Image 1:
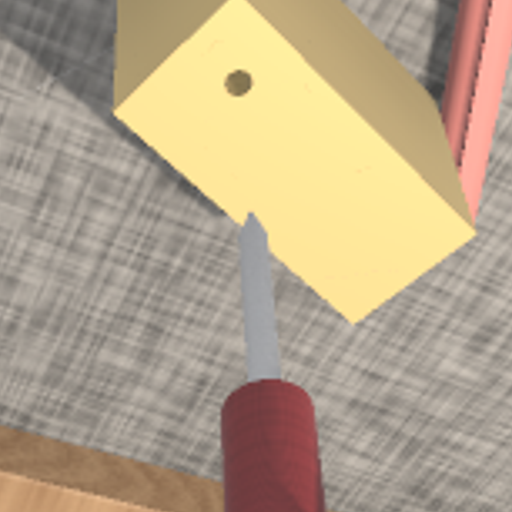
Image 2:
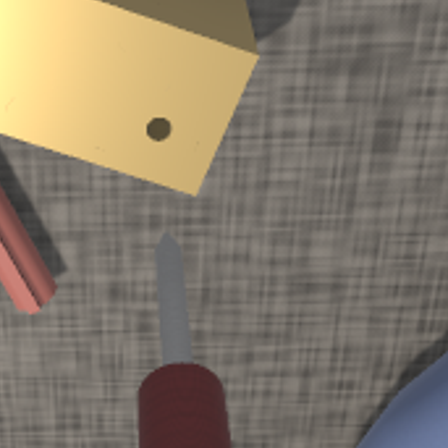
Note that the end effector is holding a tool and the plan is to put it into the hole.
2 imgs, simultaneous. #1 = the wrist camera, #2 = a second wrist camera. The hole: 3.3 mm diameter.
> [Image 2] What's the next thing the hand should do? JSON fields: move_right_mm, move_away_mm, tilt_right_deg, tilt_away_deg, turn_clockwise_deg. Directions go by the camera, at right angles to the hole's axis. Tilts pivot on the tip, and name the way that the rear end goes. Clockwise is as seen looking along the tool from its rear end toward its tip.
{"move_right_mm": 0.0, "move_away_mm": 0.1, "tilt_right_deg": 0, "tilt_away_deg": 0, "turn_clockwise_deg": 0}

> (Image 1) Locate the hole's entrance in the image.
(238, 83)

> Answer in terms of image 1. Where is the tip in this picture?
(250, 213)

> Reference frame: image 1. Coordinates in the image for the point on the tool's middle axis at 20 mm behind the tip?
(260, 330)

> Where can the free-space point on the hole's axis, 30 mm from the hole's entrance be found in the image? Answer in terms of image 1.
(252, 222)

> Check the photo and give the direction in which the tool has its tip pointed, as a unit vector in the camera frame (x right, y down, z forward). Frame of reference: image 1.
[0.03, -0.73, 0.68]

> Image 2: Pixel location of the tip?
(166, 232)

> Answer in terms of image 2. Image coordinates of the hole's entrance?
(159, 129)

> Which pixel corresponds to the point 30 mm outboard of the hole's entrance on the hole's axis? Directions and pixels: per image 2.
(167, 242)

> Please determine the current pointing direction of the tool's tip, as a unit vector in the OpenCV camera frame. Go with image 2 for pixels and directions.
[0.05, -0.63, 0.78]

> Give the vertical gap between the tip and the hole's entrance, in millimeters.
28.1

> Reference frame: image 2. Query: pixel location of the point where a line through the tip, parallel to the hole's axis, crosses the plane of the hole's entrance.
(158, 128)

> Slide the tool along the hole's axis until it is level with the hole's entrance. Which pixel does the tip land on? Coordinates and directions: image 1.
(238, 84)
